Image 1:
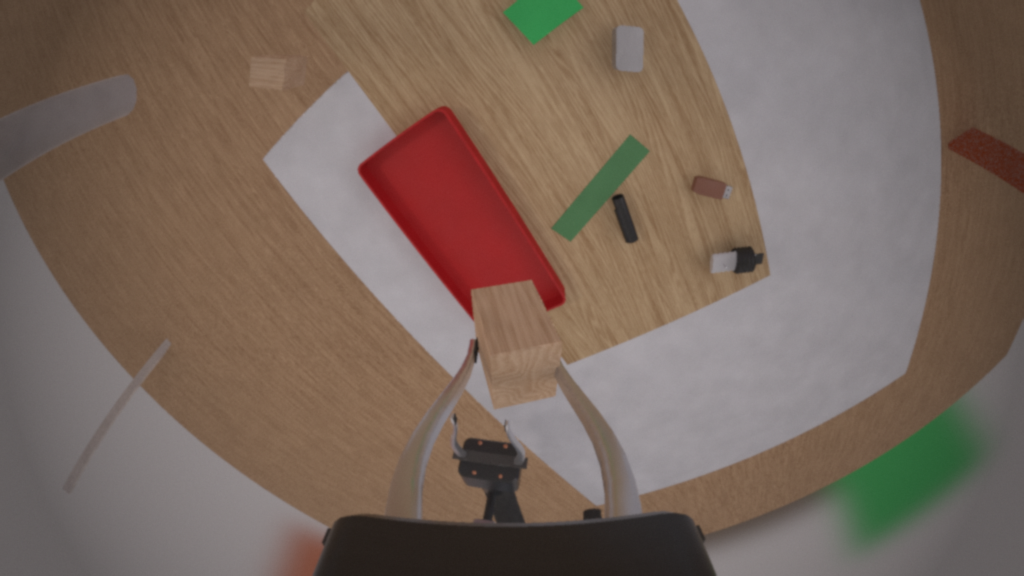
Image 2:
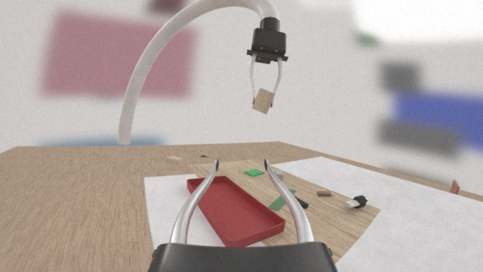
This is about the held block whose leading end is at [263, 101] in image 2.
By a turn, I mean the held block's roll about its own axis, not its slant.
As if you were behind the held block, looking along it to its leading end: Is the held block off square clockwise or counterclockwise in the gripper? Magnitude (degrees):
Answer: counterclockwise, 14.1°

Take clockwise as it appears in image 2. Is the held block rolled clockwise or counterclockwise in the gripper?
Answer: clockwise

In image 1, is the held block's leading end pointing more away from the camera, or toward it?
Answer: away

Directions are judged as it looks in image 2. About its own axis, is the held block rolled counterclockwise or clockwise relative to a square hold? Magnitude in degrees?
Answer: clockwise, 14.1°

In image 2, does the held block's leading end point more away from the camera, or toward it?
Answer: toward
